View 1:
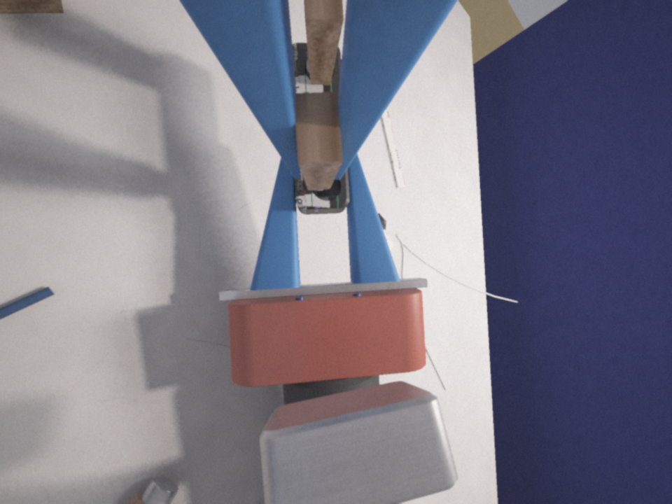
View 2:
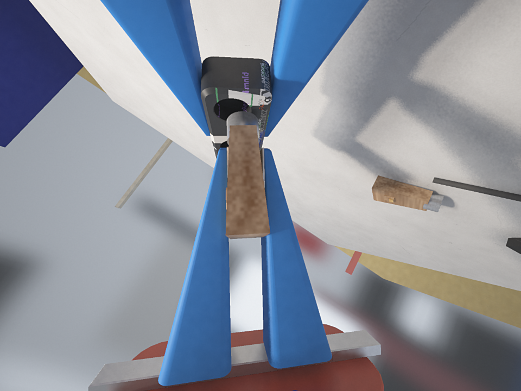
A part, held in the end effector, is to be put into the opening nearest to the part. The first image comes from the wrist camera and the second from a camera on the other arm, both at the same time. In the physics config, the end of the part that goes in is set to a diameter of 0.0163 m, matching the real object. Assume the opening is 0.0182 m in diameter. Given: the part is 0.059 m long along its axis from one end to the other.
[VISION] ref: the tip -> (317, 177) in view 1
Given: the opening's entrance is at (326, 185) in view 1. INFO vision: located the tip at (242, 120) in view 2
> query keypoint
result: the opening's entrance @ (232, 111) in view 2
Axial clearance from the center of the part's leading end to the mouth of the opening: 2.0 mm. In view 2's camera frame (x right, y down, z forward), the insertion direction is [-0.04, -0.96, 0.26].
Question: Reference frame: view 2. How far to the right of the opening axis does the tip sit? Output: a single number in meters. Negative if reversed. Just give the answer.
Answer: 0.0049

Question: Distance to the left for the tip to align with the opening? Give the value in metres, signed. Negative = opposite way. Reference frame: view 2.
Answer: 0.0049

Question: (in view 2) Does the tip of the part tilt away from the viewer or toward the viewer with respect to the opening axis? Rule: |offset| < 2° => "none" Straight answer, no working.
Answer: none

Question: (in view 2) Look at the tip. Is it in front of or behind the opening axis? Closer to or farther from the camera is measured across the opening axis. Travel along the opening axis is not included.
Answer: behind

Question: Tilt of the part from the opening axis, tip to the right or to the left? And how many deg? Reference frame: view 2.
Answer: 1° left
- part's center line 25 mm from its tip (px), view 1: (317, 161)
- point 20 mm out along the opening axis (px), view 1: (328, 174)
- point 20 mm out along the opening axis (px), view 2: (233, 148)
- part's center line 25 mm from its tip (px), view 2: (244, 166)
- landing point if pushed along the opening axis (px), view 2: (242, 117)
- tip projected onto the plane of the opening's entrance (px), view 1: (317, 178)
